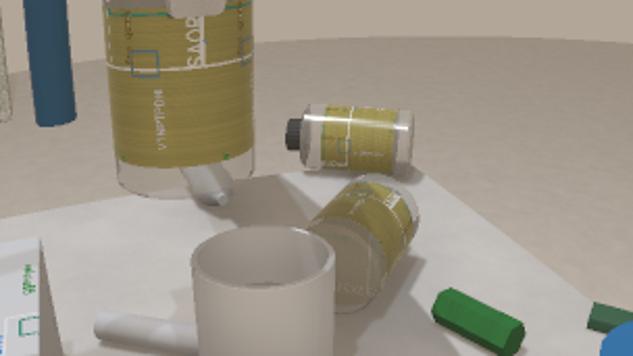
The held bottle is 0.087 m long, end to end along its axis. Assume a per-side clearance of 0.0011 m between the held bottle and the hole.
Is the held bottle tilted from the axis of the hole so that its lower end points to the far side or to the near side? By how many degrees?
0 deg
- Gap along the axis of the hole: 35.7 mm
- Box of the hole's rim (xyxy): [197, 227, 328, 286]
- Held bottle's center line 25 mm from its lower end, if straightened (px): (182, 104)
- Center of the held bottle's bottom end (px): (186, 176)
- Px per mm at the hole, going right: 2.7
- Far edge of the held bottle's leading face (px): (188, 156)
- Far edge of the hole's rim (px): (259, 227)
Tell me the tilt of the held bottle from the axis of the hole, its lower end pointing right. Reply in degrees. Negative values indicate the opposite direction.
0
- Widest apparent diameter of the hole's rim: 131 px
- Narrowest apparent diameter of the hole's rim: 58 px
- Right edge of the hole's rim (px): (328, 251)
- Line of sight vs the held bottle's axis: 70 deg
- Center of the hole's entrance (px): (262, 254)
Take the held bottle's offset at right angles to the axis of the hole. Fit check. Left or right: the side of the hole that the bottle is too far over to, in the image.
Left
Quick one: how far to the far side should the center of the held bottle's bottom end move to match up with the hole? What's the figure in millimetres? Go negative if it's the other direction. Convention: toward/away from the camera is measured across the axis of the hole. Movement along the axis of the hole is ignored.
8.7
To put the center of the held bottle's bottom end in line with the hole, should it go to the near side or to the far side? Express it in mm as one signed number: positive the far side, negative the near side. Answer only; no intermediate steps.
8.7
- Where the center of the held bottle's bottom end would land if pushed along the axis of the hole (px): (193, 269)
